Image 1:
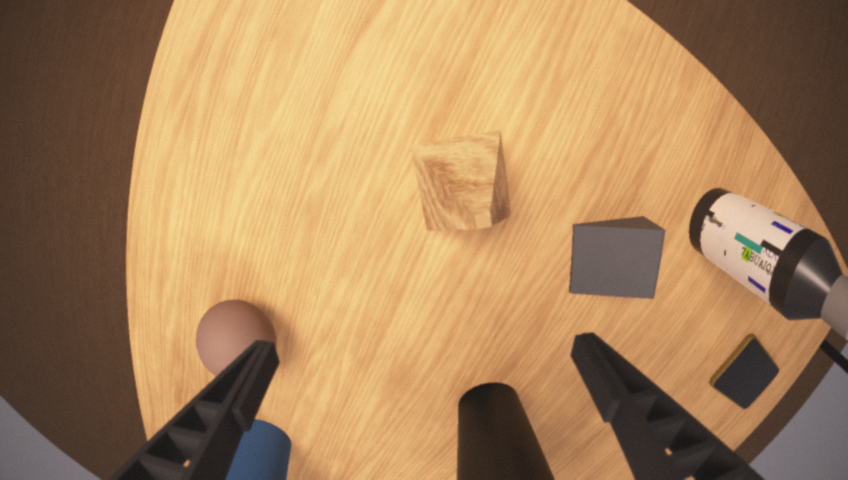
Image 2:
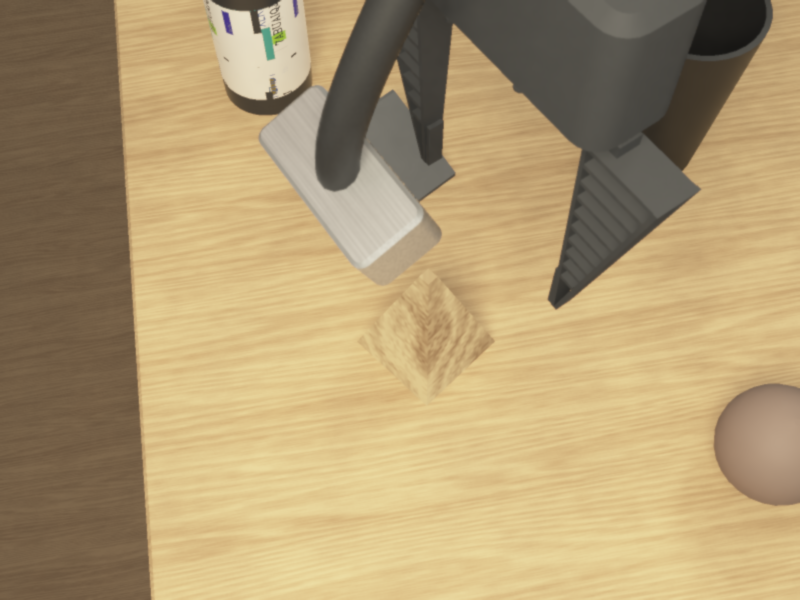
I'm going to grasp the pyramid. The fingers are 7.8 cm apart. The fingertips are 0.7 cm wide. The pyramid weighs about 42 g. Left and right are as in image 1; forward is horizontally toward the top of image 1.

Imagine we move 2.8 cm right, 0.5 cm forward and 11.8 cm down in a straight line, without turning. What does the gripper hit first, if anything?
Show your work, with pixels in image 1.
Path of the gripper's tip: [424, 354] to [472, 202]
Height above the table: 13.2 cm to 1.4 cm
Nothing is in the way.
Answer: Nothing
